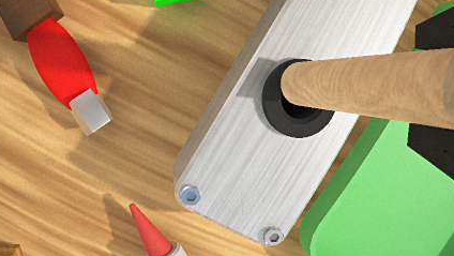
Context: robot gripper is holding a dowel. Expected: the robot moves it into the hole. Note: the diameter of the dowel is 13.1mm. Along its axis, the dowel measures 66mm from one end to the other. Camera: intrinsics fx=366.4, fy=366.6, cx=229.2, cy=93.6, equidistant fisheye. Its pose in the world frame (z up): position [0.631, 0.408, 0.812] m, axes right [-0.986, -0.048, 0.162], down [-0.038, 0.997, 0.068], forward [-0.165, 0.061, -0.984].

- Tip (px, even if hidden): [298, 83]
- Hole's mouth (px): [302, 98]
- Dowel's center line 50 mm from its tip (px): [409, 87]
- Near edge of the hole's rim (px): [282, 95]
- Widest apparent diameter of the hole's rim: 42 px
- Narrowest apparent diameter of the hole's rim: 38 px
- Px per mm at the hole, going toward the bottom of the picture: 3.1
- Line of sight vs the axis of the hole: 21.2°
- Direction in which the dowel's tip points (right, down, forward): [-0.25, -0.04, 0.97]
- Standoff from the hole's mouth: 3 mm
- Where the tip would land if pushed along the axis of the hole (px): [294, 83]
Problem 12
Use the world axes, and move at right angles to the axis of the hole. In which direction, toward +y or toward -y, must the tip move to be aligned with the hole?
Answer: +y
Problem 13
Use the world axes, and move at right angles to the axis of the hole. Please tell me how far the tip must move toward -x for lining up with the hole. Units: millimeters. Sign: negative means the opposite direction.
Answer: 3
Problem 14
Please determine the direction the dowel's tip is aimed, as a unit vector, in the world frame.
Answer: [0.09, 0.03, -1.00]
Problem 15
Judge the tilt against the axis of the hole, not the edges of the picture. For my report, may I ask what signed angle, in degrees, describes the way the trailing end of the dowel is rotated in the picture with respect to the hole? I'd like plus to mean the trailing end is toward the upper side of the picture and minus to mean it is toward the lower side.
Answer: +2.5°
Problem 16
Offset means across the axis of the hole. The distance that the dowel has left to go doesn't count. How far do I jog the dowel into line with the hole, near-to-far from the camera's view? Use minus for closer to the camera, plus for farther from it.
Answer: +3 mm
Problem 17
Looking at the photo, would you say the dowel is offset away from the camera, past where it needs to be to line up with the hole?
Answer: No
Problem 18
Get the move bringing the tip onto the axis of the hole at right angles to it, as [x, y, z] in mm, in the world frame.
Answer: [-2.8, 4.9, 0.0]
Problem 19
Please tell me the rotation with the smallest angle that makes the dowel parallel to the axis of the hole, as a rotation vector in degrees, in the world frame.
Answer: [-2, 5, 0]
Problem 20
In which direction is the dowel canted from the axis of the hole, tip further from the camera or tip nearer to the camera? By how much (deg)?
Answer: Nearer, 4.7°
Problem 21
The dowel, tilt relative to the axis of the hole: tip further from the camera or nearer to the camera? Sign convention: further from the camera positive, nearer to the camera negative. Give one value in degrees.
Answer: -4.7
